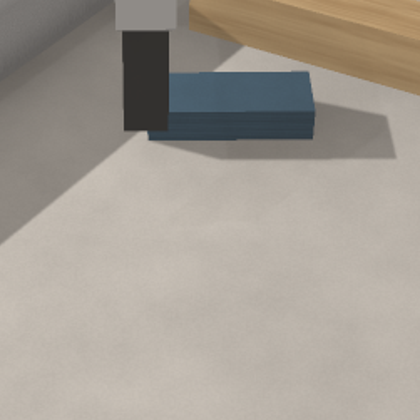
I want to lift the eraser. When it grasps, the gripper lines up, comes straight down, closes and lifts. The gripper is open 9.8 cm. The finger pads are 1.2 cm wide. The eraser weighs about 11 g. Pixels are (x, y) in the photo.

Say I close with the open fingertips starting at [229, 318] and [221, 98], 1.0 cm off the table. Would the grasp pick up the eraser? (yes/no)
no
